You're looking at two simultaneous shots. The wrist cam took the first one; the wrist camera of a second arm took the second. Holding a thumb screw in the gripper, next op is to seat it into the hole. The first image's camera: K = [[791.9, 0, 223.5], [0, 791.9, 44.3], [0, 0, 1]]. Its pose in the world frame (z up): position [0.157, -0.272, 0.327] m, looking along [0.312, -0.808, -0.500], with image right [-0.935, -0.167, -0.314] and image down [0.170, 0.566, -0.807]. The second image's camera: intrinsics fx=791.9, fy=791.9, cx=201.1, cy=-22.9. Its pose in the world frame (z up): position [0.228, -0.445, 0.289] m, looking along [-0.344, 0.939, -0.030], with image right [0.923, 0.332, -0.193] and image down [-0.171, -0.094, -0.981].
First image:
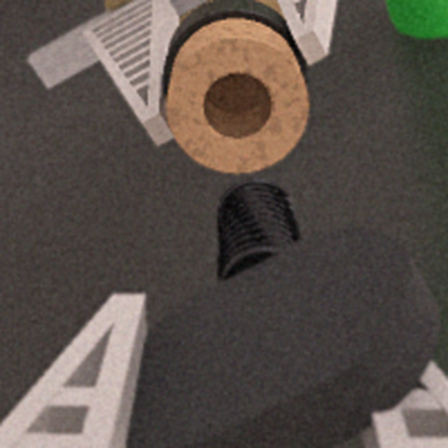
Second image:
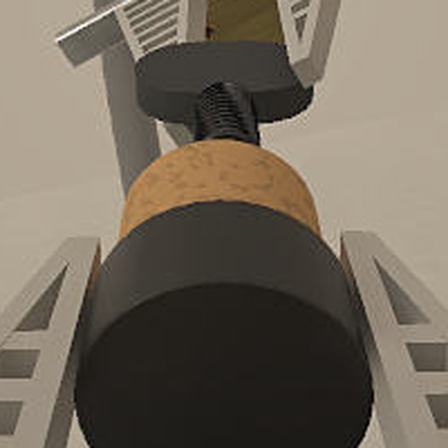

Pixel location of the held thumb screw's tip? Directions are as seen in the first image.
[255, 212]
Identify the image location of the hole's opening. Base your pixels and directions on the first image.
[237, 107]
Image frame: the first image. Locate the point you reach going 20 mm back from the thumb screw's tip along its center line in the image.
[266, 305]
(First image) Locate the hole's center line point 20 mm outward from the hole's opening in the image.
[241, 159]
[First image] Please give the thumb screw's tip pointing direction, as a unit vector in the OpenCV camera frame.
[-0.01, -0.27, 0.96]
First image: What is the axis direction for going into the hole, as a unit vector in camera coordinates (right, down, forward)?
[-0.01, -0.25, 0.97]
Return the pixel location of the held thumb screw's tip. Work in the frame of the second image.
[227, 163]
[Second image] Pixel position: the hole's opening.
[219, 226]
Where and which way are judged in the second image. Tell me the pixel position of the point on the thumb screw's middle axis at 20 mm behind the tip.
[225, 99]
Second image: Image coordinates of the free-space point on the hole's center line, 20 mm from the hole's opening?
[217, 135]
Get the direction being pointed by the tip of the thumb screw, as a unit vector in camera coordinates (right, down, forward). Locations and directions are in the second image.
[-0.01, 0.30, -0.95]
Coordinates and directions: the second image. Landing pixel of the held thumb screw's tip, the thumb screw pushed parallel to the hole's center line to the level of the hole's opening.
[233, 271]
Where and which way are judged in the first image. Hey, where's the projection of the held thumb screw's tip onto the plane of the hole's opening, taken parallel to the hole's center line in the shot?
[248, 143]
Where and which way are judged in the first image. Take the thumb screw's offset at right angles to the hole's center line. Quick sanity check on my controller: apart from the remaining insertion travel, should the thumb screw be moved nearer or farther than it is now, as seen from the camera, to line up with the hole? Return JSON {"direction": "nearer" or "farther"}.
{"direction": "nearer"}
